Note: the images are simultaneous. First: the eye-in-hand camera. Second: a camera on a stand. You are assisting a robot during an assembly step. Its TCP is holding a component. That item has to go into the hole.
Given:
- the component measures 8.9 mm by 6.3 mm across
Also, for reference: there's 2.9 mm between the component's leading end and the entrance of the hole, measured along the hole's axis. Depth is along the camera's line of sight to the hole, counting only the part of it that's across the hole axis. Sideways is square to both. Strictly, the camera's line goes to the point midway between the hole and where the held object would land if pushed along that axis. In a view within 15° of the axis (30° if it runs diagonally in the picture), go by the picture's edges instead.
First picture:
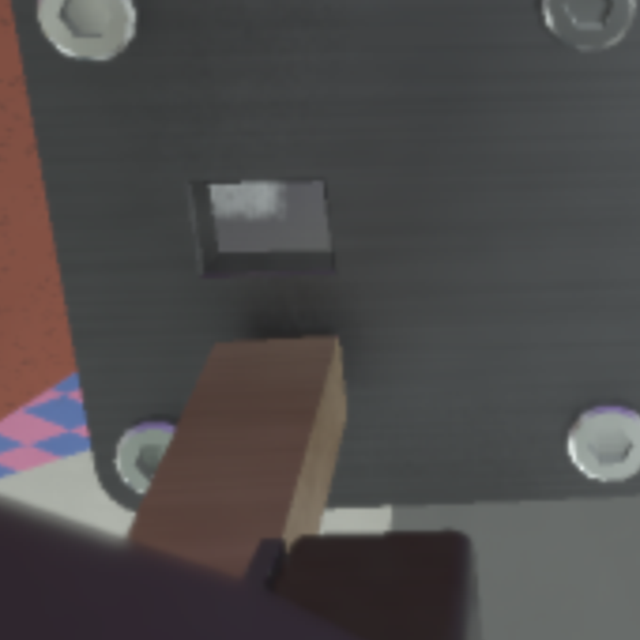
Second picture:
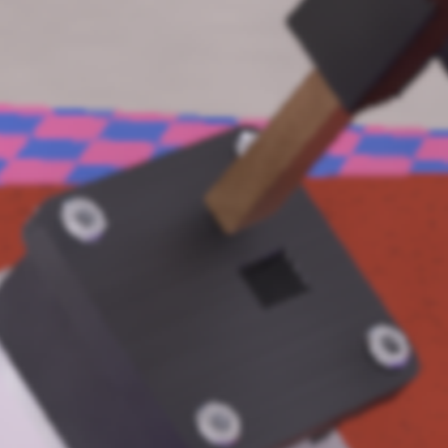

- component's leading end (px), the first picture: (282, 378)
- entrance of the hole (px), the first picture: (262, 228)
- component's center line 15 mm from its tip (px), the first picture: (253, 462)
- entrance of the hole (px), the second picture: (274, 278)
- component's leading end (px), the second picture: (238, 206)
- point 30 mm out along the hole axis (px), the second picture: (382, 160)
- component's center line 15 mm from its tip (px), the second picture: (287, 149)
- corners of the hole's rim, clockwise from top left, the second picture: (237, 268), (283, 249), (310, 288), (264, 308)
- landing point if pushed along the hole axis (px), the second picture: (228, 217)
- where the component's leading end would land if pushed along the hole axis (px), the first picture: (289, 363)

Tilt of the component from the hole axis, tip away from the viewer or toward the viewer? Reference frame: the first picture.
away

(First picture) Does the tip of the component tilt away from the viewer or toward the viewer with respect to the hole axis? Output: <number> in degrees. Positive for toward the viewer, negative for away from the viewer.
-2

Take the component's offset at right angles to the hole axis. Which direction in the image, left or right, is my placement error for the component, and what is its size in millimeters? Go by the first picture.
Right, 6.7 mm

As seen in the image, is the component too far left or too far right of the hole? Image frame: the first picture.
Too far right

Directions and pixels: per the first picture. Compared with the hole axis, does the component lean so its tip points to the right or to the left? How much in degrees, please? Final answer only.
3° left

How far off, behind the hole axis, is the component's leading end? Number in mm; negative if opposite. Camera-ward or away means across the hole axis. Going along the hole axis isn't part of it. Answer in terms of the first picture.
+8.6

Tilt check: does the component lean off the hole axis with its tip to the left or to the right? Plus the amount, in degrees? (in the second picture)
1° right

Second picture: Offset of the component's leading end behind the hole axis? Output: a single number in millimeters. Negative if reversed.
+2.8

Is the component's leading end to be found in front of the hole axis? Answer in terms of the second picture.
no
